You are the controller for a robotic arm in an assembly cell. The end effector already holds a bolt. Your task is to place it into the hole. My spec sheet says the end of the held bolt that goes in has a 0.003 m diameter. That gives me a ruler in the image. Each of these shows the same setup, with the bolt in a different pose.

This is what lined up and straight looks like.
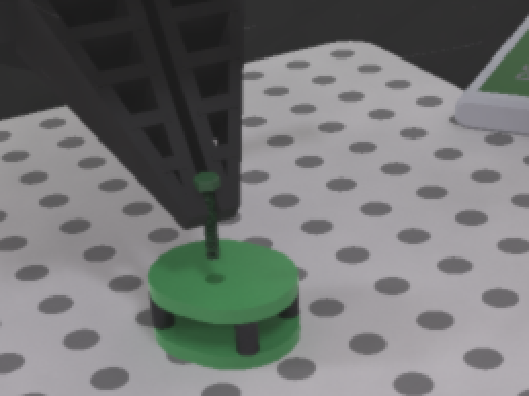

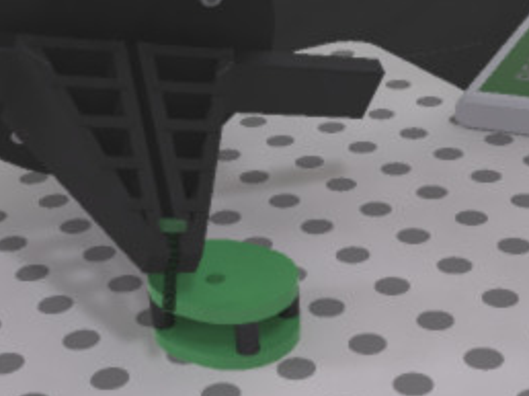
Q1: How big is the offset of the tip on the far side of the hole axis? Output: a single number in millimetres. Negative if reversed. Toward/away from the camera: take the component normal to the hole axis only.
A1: -11.9
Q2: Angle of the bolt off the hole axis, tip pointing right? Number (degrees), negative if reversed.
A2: -8.3
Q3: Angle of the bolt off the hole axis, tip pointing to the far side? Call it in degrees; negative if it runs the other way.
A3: -20.3

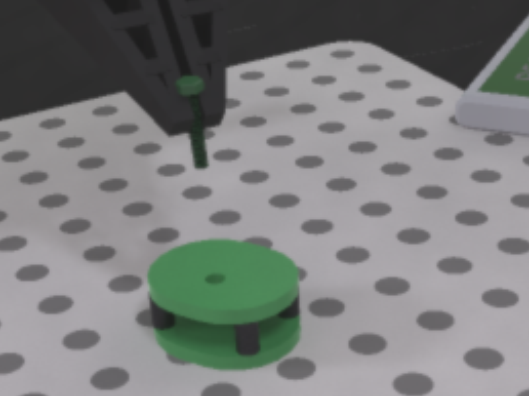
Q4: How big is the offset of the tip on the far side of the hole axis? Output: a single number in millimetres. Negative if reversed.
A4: 2.1
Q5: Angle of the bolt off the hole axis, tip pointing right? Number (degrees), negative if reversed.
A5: 2.9
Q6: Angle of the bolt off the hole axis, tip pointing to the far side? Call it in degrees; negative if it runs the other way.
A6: 0.8

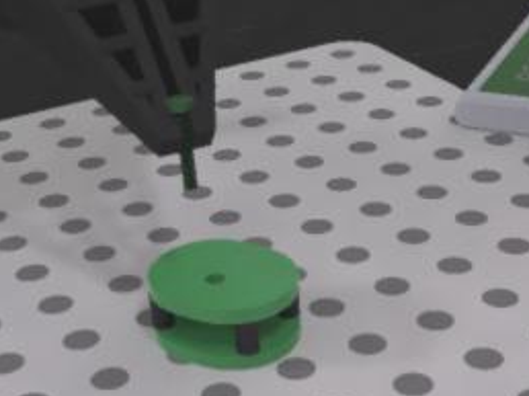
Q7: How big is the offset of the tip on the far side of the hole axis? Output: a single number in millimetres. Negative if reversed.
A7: -1.3
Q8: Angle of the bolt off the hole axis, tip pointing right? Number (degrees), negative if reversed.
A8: 2.0
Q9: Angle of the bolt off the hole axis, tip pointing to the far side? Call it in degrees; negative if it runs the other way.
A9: -5.5
